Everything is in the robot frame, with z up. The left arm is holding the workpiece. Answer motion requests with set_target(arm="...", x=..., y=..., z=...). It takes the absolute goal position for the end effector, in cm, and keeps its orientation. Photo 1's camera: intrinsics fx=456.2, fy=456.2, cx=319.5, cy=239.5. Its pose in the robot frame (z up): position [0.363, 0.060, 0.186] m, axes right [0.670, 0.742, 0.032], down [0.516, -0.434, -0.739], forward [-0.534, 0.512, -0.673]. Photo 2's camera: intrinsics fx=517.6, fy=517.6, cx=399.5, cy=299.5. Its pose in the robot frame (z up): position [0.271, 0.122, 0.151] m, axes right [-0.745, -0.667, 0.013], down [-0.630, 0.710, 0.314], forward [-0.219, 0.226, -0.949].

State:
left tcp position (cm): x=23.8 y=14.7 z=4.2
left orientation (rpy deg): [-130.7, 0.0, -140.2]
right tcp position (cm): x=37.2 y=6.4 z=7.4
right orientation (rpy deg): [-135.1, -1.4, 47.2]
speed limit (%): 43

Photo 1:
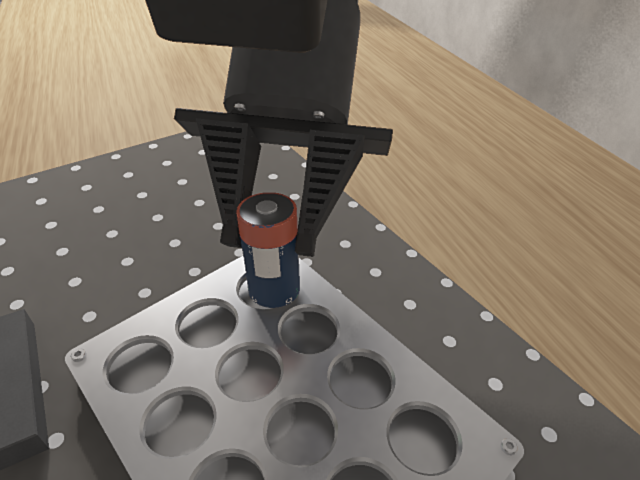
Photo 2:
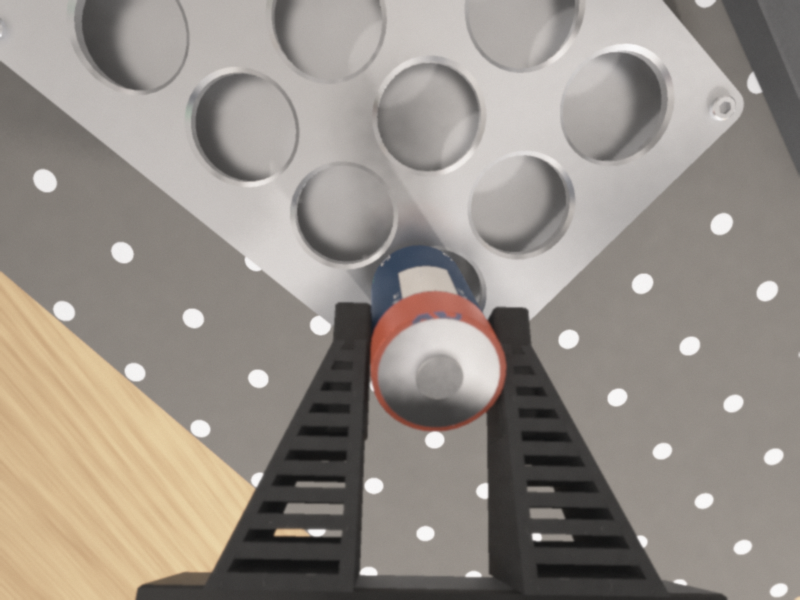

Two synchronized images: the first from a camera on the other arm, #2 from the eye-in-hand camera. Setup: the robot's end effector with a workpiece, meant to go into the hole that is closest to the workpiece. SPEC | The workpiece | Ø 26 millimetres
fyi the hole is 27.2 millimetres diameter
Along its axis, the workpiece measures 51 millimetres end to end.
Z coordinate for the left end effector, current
4.2 cm
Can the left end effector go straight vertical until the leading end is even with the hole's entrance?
set_target(arm="left", x=23.8, y=14.7, z=4.0)
